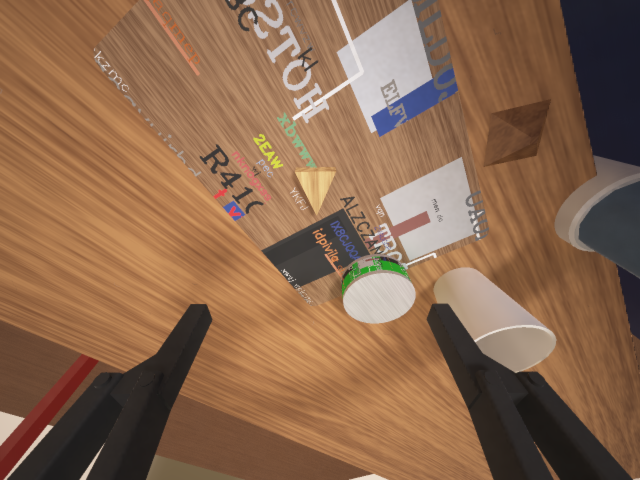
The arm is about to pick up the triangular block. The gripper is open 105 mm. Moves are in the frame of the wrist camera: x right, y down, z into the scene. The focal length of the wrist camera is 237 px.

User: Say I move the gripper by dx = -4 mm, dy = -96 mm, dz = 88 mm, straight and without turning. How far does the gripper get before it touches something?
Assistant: All the way
